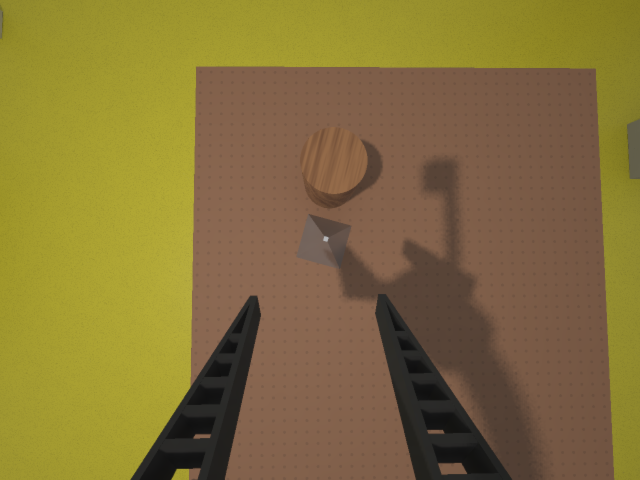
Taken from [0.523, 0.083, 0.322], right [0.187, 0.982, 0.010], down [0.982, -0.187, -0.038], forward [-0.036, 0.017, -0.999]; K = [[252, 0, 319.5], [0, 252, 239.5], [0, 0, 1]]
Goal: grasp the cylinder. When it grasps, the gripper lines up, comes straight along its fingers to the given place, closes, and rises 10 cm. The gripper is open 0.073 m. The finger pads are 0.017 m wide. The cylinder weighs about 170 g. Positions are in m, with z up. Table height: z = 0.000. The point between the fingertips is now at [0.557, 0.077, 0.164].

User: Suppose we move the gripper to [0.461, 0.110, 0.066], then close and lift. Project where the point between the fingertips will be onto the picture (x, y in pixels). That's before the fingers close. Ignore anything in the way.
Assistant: [331, 184]

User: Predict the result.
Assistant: It's held firmly, and lifts cleanly.
